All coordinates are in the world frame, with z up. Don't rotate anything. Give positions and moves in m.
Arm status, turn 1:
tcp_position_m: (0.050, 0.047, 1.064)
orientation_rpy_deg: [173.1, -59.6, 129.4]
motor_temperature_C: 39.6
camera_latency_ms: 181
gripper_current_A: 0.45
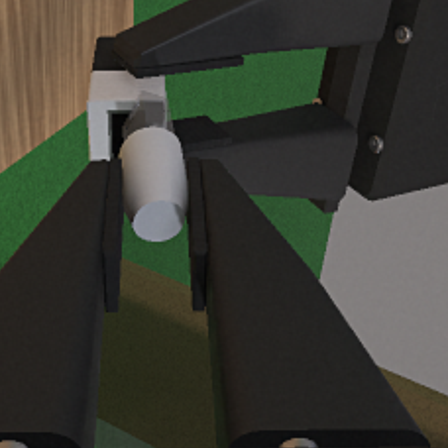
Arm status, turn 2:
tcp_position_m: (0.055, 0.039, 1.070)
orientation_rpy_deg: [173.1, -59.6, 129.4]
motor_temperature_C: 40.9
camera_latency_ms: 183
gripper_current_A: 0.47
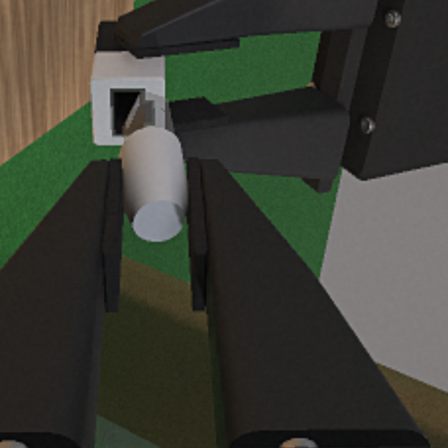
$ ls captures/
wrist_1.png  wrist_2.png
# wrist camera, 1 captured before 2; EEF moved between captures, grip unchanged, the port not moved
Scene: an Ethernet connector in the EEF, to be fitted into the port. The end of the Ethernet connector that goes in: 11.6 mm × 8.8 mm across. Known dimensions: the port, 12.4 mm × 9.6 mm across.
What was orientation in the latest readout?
[173.1, -59.6, 129.4]

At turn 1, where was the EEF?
(0.050, 0.047, 1.064)
